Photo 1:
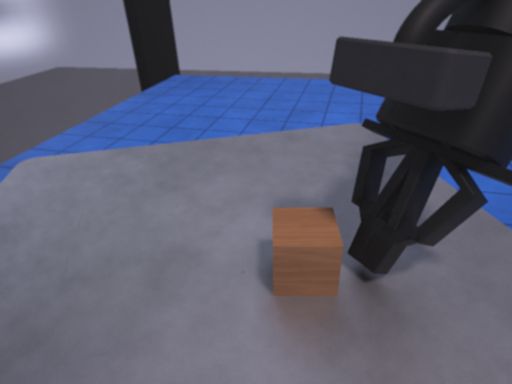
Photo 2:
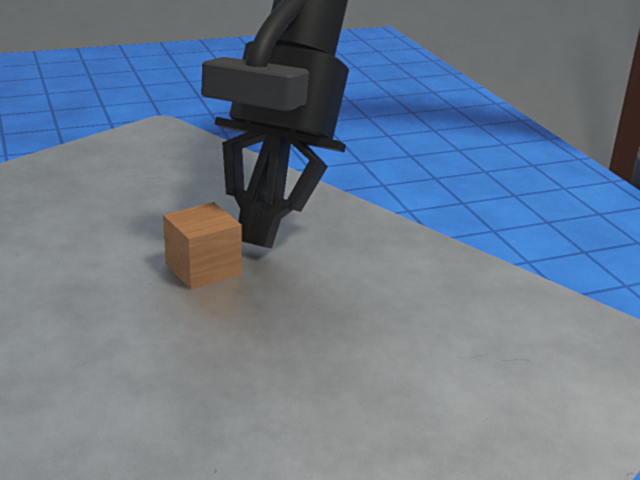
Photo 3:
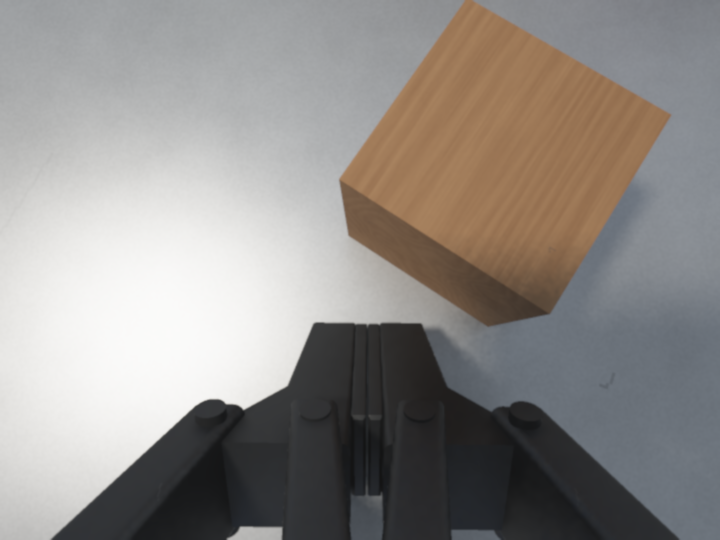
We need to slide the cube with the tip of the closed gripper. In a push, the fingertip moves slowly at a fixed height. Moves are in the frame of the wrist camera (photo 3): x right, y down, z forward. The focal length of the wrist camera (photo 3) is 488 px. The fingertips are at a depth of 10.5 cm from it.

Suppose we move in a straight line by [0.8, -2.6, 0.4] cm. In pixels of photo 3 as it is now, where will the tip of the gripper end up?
[401, 234]

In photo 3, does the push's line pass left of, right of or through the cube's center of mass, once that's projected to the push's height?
Left of it

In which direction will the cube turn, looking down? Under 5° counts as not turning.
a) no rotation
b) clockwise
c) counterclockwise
b
